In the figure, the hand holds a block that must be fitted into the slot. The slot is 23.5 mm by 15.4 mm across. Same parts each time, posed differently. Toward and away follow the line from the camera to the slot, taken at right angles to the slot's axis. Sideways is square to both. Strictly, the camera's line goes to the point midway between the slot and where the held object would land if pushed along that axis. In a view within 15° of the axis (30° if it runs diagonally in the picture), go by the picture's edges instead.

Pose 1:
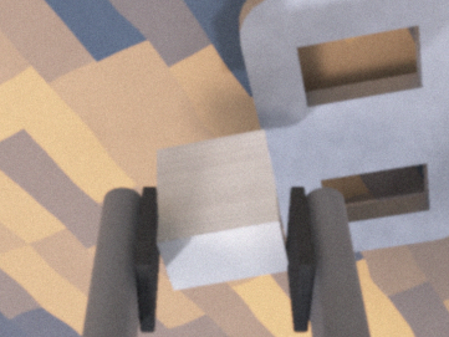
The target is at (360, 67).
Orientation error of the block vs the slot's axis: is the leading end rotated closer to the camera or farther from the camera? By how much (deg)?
0°
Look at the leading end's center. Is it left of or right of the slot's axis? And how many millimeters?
31.0 mm left
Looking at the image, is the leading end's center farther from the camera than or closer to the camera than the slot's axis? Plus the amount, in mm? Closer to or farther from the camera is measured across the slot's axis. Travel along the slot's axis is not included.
11.9 mm farther
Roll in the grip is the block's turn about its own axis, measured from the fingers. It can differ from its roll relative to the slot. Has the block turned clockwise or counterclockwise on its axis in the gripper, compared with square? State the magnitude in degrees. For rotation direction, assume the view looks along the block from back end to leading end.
12° counterclockwise
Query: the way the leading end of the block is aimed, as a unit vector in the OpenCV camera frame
[-0.05, -0.62, 0.78]

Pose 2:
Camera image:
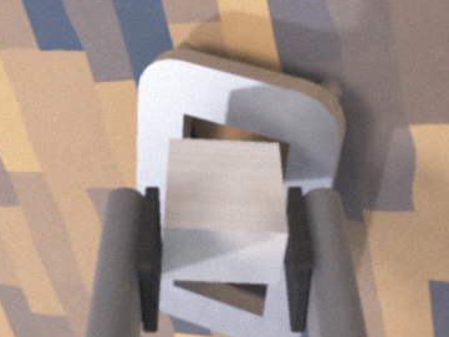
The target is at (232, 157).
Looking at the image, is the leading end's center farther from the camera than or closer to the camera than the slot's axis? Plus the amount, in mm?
2.6 mm closer
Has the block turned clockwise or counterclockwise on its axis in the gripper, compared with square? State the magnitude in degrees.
4° clockwise
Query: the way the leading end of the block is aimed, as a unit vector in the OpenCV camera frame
[0.00, -0.60, 0.80]

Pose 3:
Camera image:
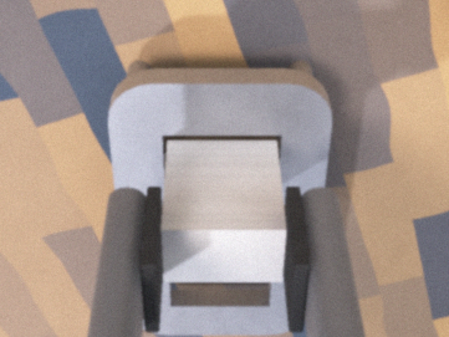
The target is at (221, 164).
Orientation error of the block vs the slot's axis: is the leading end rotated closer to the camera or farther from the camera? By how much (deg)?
0°
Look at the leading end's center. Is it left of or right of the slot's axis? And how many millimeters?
0.0 mm
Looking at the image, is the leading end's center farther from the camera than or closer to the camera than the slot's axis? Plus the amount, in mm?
0.0 mm
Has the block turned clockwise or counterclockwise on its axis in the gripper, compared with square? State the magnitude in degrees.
0°
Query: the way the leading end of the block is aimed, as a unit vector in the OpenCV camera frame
[0.00, -0.60, 0.80]

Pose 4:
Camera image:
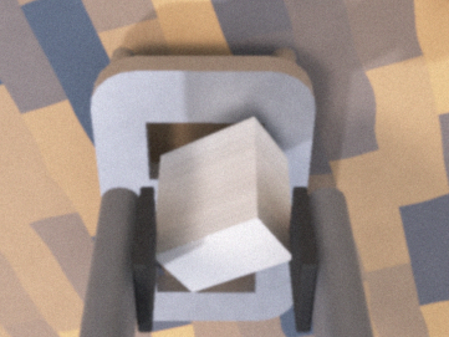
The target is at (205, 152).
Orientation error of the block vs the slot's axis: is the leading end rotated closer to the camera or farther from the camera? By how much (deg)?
6° closer
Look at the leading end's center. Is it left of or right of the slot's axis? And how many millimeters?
3.8 mm right
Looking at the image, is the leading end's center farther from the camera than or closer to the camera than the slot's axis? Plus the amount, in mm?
0.2 mm closer
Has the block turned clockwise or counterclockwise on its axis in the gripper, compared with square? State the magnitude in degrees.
32° counterclockwise
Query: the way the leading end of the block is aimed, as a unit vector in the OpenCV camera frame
[0.02, -0.69, 0.73]

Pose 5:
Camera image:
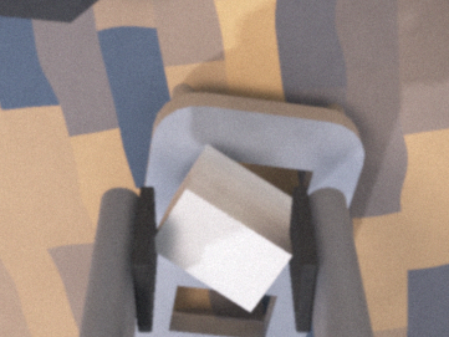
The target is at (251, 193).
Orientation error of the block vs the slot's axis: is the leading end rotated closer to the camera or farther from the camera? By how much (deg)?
18° farther
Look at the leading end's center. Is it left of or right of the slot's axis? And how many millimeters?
3.4 mm left
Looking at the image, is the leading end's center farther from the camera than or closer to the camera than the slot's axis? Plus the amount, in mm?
2.5 mm closer
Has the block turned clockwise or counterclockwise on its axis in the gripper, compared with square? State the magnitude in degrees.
31° clockwise
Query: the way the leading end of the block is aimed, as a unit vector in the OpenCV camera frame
[0.15, -0.26, 0.95]

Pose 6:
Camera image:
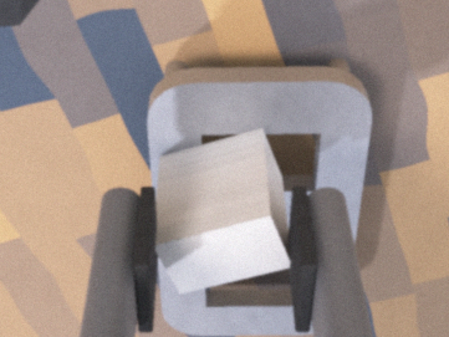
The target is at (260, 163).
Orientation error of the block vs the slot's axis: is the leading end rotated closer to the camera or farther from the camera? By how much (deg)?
0°
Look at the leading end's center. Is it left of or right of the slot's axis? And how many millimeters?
7.9 mm left
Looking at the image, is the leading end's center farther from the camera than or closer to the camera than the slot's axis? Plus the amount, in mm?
0.1 mm farther
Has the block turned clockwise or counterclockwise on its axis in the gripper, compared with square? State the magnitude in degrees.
20° counterclockwise
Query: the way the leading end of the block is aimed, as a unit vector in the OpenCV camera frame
[0.00, -0.59, 0.81]
